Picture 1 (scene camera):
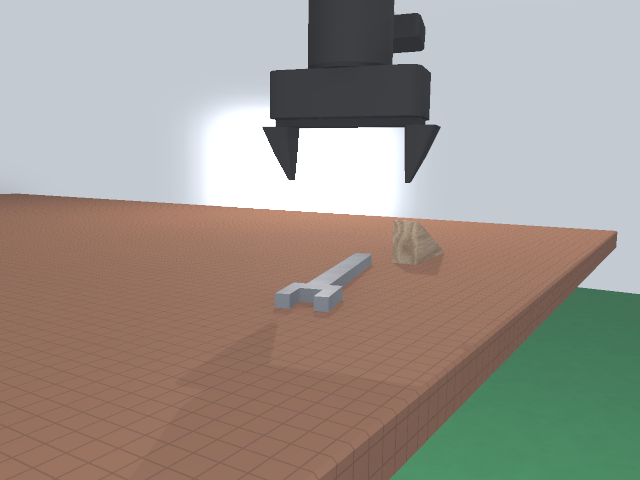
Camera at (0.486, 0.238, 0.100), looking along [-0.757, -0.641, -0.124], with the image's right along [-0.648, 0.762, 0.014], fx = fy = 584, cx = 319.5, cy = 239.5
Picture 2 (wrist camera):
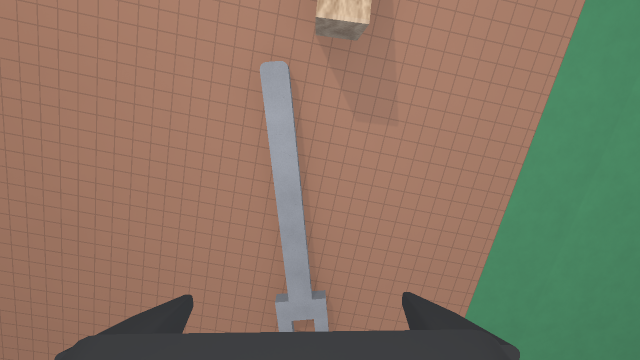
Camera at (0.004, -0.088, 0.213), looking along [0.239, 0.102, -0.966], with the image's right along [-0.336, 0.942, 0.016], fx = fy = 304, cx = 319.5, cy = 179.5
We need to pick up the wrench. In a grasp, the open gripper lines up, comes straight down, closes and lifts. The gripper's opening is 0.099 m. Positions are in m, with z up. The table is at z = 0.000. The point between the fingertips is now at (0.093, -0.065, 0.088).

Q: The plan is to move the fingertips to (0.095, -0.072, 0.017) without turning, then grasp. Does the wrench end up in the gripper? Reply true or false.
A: false

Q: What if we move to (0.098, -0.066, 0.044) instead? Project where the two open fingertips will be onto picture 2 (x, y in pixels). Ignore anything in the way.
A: (217, 260) and (378, 259)

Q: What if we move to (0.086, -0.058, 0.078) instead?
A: (216, 279) and (414, 277)
